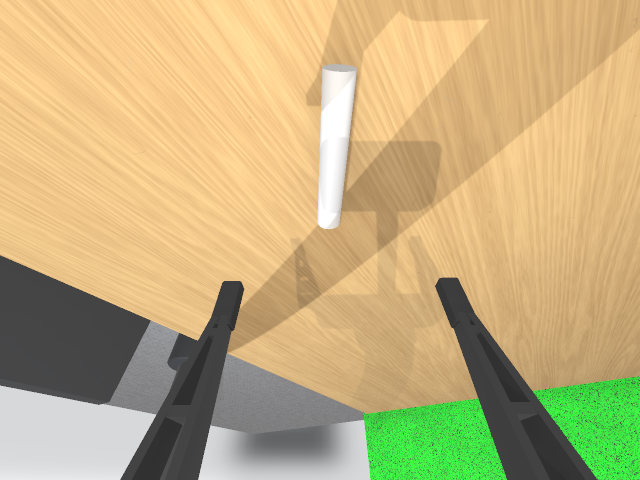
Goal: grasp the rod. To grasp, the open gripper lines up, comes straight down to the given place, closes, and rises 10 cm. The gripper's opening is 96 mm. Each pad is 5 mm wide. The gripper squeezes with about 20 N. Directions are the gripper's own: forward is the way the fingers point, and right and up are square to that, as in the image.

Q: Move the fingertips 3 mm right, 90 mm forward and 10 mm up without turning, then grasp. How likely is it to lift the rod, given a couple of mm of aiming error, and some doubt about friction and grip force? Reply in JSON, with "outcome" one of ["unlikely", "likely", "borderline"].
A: {"outcome": "unlikely"}

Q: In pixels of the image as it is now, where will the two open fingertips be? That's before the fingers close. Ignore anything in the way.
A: (270, 173) and (403, 171)

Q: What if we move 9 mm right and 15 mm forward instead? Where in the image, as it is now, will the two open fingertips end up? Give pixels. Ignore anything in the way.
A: (266, 261) and (444, 258)

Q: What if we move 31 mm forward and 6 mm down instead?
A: (256, 248) and (416, 246)

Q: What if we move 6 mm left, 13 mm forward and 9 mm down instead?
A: (240, 274) and (411, 272)

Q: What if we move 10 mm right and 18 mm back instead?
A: (256, 316) and (471, 314)

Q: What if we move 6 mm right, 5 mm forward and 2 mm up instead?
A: (255, 274) and (446, 271)

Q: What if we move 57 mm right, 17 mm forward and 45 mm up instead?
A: (361, 186) and (593, 182)

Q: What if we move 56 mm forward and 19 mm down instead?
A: (266, 234) and (402, 232)
